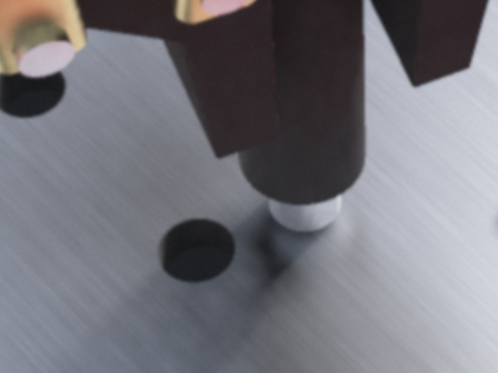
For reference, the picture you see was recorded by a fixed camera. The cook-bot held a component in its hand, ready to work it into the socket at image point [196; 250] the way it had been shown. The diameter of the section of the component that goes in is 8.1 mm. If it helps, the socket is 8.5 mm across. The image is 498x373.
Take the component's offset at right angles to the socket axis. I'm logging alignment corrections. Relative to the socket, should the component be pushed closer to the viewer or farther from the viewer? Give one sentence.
It should be pushed closer to the viewer.
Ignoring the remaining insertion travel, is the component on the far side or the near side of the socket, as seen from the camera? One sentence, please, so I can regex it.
It is on the far side.
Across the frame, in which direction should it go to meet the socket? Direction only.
left
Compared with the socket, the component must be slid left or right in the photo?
Left
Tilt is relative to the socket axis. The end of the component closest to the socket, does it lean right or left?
It leans left.
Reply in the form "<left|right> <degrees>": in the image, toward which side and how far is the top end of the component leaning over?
right 3
